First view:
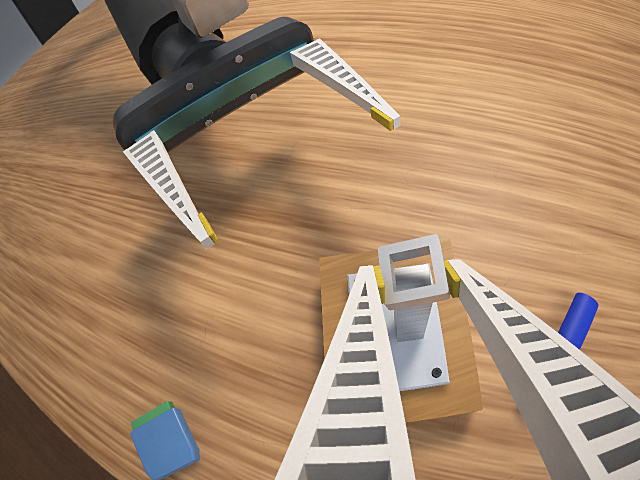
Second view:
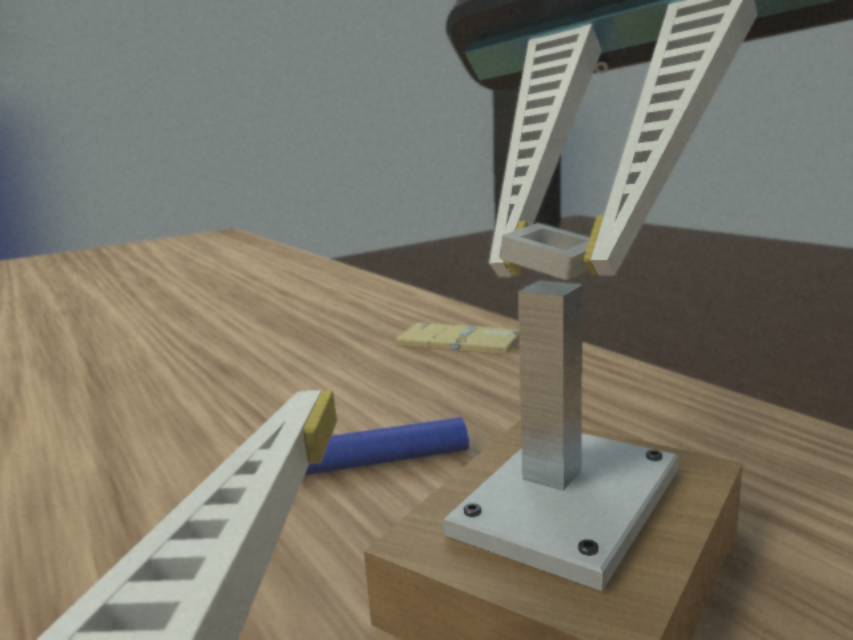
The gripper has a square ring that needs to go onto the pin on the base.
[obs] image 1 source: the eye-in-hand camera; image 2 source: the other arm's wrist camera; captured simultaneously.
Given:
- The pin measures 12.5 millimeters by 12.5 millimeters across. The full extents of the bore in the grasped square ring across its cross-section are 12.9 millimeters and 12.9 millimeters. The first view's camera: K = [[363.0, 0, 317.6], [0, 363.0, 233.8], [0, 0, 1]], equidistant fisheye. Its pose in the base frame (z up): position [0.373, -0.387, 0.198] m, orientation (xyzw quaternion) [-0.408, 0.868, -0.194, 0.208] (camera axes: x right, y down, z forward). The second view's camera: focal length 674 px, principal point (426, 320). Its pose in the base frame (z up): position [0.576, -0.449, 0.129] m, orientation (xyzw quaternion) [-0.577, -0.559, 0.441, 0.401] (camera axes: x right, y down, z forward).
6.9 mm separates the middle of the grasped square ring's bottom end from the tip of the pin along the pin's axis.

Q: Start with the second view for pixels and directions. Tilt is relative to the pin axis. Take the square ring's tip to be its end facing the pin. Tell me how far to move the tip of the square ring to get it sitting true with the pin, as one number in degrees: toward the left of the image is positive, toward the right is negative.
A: -11°

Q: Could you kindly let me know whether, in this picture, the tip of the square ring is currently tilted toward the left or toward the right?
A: The tip is tilted toward the left.

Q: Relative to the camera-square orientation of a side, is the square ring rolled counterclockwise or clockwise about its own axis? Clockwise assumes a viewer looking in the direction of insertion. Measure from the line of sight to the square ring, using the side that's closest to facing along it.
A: clockwise

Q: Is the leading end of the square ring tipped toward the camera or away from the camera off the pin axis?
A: away

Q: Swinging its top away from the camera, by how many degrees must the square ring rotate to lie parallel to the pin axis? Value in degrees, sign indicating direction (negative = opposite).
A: 5

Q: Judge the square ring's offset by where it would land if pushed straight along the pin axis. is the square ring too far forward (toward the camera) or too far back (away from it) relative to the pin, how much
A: too far back, 0.7 mm

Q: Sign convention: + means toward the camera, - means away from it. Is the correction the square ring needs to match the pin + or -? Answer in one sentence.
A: The correction is +.
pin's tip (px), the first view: (412, 283)
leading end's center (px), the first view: (415, 276)
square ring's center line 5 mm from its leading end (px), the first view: (412, 270)
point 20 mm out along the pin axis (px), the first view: (414, 256)
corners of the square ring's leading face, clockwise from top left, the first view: (382, 255), (440, 242), (450, 299), (388, 311)
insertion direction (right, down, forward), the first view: [0.20, 0.51, 0.84]
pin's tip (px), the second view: (550, 287)
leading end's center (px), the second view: (549, 261)
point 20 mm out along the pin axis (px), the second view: (550, 210)
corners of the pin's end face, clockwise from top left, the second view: (518, 291), (539, 280), (582, 284), (563, 296)
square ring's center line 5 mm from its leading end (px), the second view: (553, 243)
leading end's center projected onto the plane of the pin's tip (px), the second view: (549, 287)
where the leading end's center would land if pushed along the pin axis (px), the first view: (414, 284)

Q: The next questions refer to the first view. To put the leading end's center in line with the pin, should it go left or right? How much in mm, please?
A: 0.6 mm left
